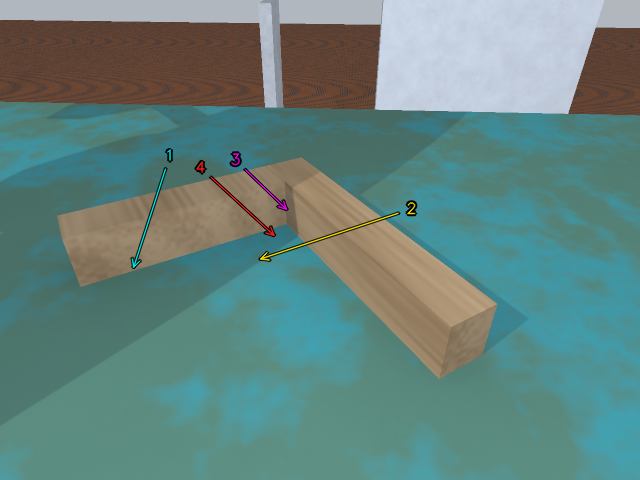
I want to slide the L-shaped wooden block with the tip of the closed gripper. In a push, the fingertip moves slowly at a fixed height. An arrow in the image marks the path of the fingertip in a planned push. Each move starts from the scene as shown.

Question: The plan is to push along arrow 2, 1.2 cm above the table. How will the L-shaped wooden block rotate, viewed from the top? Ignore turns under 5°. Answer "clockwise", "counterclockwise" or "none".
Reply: clockwise

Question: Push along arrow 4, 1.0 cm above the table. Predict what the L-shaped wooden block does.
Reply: It slides along with almost no turn.
